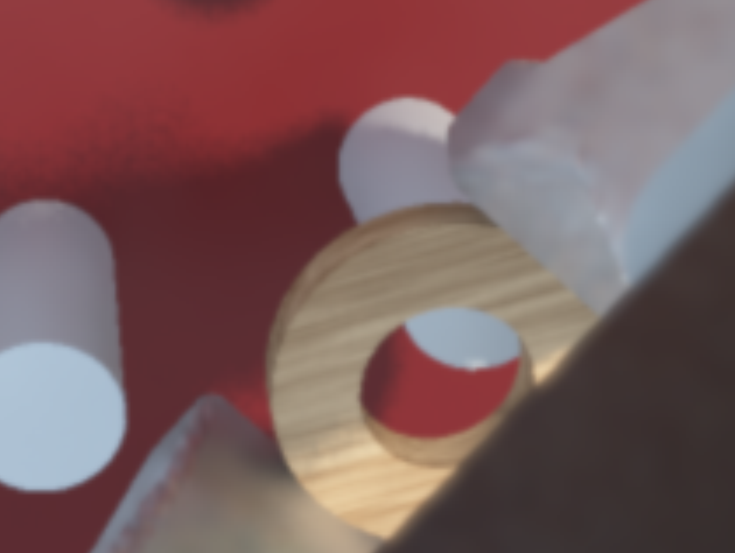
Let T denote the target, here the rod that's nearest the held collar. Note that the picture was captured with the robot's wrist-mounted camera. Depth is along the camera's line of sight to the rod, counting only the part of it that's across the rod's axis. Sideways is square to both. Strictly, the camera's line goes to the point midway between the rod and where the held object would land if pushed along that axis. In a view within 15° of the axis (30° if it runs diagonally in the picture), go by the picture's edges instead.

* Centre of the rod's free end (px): (481, 294)
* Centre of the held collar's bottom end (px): (435, 362)
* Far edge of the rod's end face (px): (514, 358)
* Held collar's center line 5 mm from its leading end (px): (446, 387)
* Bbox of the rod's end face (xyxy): [401, 217, 560, 368]
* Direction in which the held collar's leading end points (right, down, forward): [-0.12, -0.41, 0.90]
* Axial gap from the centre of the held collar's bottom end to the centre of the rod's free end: 2.6 mm
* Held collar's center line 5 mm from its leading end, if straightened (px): (447, 386)
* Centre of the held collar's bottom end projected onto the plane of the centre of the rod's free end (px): (429, 350)
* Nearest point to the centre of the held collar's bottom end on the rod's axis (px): (487, 305)

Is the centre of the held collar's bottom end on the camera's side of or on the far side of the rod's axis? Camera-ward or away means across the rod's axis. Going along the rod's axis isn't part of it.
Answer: Far side
